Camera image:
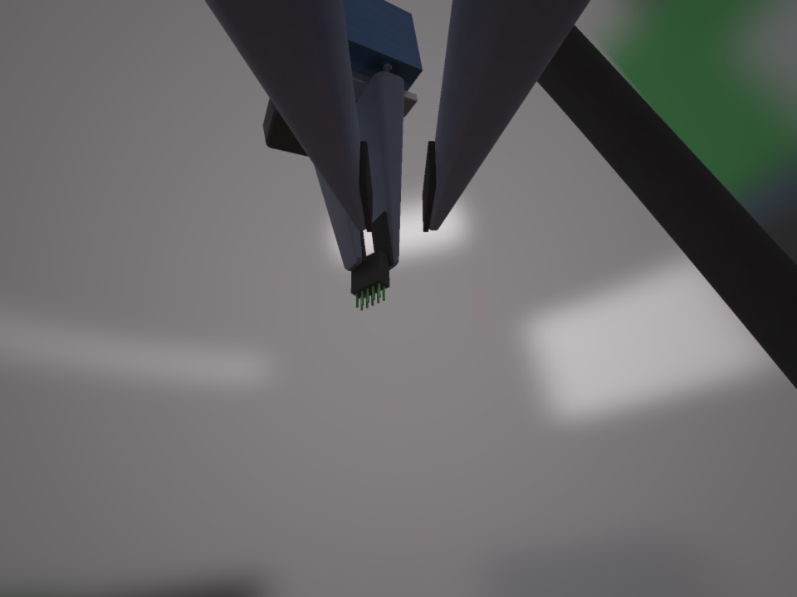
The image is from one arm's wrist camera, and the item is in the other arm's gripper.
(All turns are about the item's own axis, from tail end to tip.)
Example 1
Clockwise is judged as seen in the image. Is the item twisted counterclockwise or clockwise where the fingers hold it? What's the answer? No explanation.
Clockwise

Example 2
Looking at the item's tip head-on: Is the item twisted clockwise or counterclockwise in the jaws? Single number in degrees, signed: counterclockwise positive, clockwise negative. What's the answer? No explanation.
-26
